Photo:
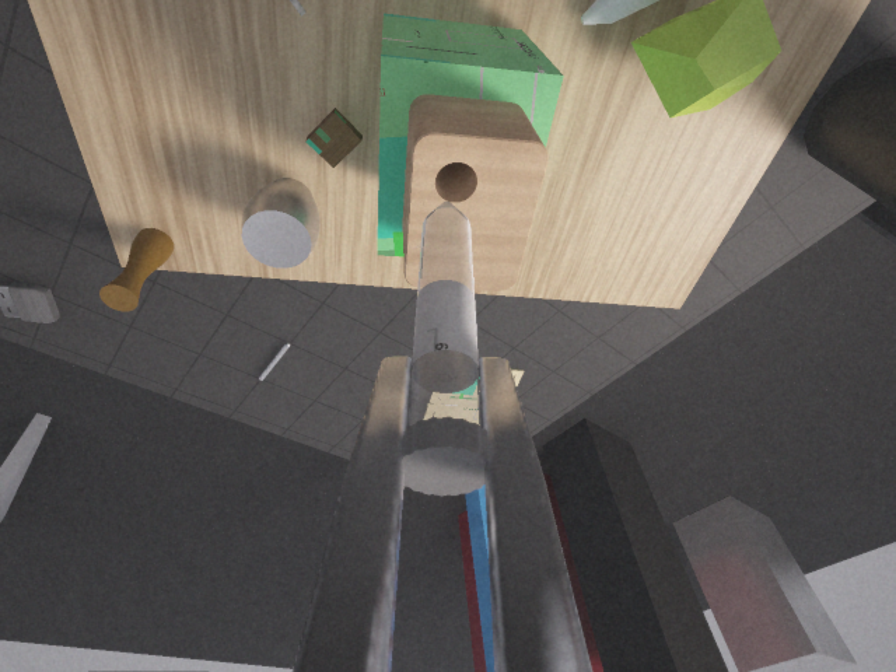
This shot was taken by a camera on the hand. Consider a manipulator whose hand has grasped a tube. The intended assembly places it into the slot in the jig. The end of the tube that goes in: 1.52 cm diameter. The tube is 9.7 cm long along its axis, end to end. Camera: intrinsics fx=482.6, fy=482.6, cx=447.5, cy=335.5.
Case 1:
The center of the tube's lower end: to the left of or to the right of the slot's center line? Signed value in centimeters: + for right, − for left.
-0.50
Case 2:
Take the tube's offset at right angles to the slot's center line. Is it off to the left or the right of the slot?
left
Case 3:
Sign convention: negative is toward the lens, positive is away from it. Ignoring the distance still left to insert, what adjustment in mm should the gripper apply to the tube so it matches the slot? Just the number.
7.1
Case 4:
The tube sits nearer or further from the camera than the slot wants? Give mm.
Nearer, 7.1 mm.
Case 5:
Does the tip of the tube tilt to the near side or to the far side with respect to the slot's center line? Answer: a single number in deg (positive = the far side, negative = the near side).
-1.6
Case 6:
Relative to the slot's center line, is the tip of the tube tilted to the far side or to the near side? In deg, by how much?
near side, 1.6°
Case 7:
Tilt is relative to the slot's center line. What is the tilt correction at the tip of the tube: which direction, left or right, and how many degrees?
Left, 5.5°
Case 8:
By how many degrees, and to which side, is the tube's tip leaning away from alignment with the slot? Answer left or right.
5.5 degrees, right
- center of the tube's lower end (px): (446, 206)
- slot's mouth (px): (456, 182)
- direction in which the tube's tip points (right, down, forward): [0.00, -0.71, 0.70]
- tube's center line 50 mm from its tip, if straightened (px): (463, 300)
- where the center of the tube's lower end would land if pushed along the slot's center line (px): (440, 168)
